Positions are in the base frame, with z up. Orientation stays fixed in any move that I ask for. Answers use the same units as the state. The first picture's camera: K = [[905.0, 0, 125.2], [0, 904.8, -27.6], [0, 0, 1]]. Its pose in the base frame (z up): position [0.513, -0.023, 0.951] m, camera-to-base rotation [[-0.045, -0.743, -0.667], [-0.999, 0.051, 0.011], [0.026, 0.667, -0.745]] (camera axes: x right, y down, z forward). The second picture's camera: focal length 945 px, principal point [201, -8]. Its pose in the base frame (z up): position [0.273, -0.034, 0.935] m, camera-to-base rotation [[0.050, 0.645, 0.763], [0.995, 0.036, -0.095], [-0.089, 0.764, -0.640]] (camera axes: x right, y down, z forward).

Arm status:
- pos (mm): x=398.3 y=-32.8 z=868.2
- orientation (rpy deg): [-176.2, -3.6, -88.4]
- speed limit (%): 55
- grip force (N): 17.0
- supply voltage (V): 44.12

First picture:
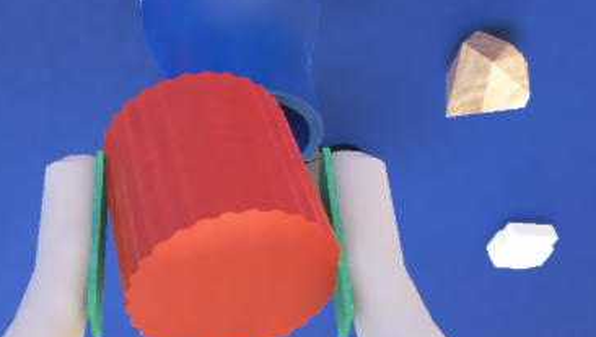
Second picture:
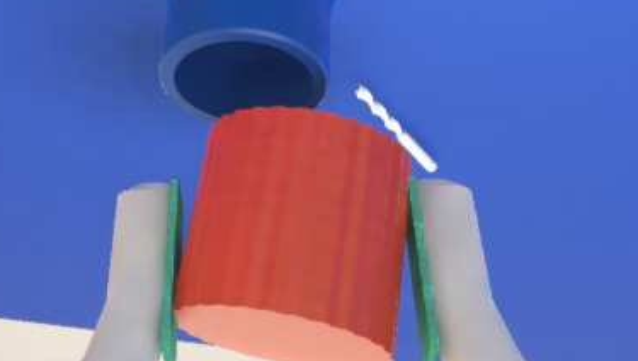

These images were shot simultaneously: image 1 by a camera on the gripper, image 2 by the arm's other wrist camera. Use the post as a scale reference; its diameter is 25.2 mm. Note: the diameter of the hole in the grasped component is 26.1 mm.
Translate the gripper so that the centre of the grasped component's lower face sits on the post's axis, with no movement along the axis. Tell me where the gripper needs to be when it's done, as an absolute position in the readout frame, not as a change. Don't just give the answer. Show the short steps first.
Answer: Now at x=398.3 y=-32.8 z=868.2
Move by x=-7.9 y=-10.0 z=0.0
x: 398.3 - 7.9 = 390.4
y: -32.8 - 10.0 = -42.8
z: 868.2 + 0.0 = 868.2
Final answer: x=390.4 y=-42.8 z=868.2
